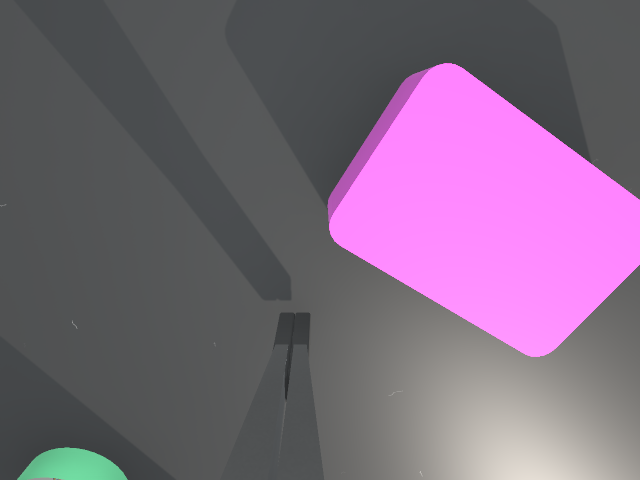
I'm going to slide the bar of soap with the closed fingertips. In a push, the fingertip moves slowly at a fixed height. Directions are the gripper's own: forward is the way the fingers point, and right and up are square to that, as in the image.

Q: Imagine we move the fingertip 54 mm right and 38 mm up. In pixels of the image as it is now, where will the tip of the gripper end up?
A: (444, 231)

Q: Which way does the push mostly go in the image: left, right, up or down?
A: right

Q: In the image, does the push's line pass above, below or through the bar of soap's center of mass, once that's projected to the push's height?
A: Through it

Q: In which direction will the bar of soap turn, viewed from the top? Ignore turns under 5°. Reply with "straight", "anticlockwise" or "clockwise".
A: straight
